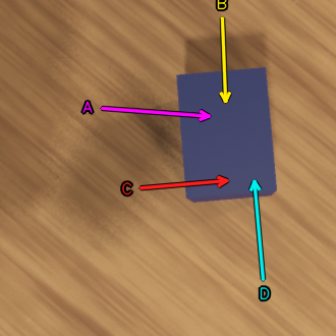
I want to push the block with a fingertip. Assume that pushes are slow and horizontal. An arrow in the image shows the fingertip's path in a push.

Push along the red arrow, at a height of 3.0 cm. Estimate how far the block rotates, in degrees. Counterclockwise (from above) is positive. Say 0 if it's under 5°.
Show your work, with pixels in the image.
The push goes from [140, 188] to [226, 180].
In the image, it goes mostly right.
The center of mass is at [227, 139].
The push's line passes below the center of mass.
Pushing right, below the center of mass, turns it counterclockwise.
Answer: 30
